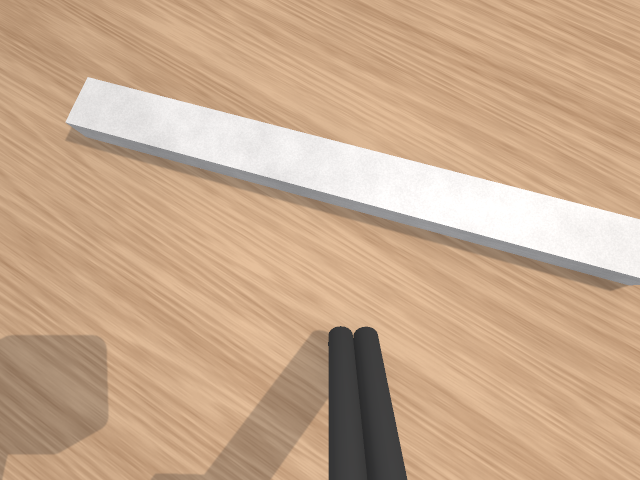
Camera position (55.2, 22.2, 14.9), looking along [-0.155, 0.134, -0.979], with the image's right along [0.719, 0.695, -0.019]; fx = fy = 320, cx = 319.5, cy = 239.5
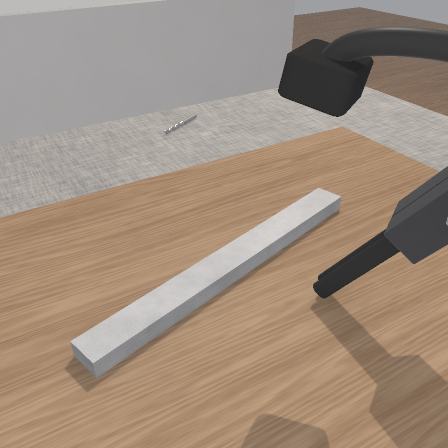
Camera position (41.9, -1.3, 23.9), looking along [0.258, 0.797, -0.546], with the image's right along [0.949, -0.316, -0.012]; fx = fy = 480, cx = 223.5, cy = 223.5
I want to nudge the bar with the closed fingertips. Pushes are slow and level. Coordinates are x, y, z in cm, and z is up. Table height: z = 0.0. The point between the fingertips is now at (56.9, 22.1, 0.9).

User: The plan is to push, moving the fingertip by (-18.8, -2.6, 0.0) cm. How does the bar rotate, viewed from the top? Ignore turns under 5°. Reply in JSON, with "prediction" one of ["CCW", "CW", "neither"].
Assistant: {"prediction": "neither"}

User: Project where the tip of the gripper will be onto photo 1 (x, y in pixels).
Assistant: (41, 104)

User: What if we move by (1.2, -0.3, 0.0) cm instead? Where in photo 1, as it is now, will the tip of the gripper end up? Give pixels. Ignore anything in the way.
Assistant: (370, 364)
